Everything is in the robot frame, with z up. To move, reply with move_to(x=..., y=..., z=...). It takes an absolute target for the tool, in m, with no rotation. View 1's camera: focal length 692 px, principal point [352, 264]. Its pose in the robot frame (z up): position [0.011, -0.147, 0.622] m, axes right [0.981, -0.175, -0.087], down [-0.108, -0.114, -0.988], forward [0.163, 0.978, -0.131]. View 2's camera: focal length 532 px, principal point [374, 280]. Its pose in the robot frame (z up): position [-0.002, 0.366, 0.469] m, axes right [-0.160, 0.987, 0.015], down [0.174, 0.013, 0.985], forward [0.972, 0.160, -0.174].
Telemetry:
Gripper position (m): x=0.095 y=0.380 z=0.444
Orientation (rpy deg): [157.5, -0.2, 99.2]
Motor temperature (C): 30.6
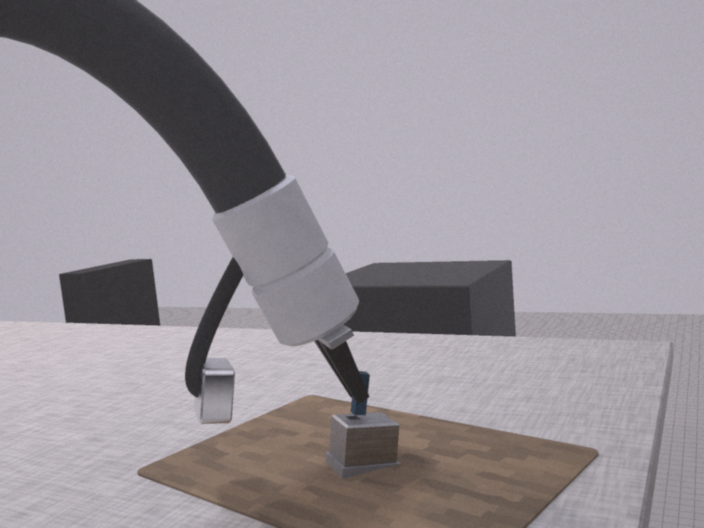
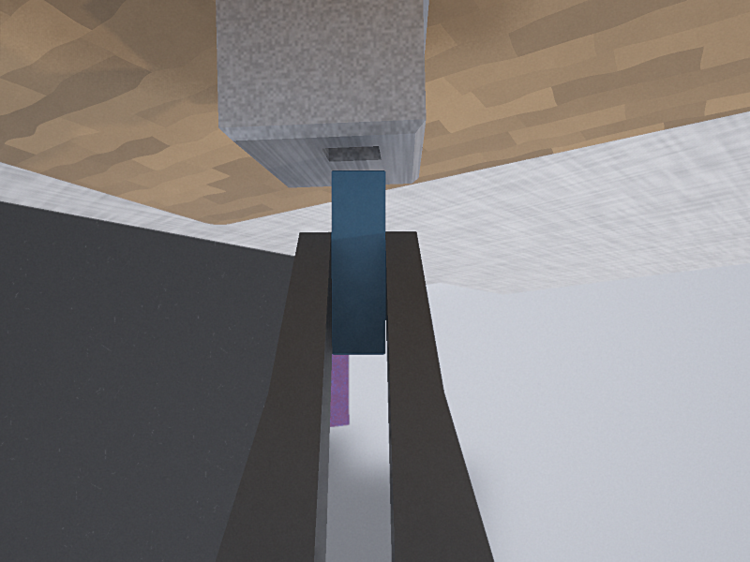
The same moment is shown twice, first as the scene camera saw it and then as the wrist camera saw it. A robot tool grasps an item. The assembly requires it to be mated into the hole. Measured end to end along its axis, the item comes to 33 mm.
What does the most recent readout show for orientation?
[157.5, -0.2, 99.2]
